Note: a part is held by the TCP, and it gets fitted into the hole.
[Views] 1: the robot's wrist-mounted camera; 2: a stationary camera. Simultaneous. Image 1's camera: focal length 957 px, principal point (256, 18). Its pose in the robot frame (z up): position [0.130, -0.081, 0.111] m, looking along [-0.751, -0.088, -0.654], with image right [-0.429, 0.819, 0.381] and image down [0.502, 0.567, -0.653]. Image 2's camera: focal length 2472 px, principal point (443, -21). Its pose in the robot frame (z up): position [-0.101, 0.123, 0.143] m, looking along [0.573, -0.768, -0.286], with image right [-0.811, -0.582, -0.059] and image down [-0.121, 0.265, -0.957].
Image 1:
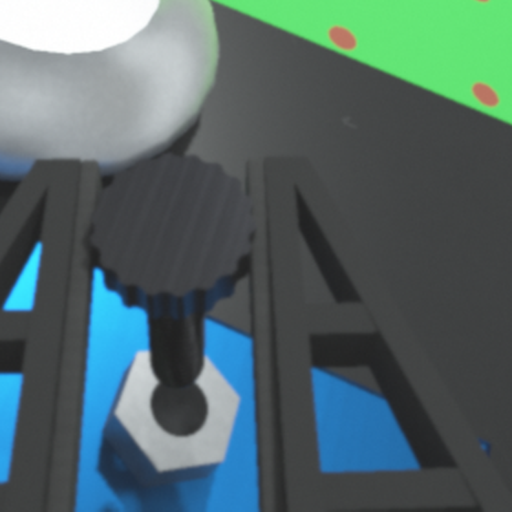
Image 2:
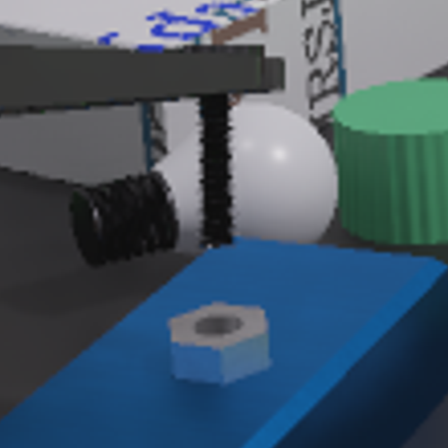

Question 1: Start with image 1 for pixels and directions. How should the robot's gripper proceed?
Tilt the part's top 19.8° to the right, pivoting on its lower end. Shift the part 3.2 mm to the right. Then slide it straight in.
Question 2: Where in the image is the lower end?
(177, 363)
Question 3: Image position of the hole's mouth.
(179, 405)
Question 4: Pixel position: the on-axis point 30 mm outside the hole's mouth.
(308, 253)
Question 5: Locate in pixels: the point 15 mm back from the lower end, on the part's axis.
(175, 279)
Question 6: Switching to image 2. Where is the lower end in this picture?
(217, 246)
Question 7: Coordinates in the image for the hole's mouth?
(218, 325)
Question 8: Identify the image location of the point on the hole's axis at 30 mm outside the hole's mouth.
(195, 84)
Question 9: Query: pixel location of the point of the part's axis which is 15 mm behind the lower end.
(215, 119)
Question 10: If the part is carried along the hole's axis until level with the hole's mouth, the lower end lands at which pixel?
(223, 313)
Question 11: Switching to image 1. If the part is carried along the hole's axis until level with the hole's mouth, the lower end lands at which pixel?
(147, 401)
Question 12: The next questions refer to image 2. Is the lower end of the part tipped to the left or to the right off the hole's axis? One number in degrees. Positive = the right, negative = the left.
-4.4
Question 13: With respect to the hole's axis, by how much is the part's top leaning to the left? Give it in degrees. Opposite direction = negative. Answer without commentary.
-4.4
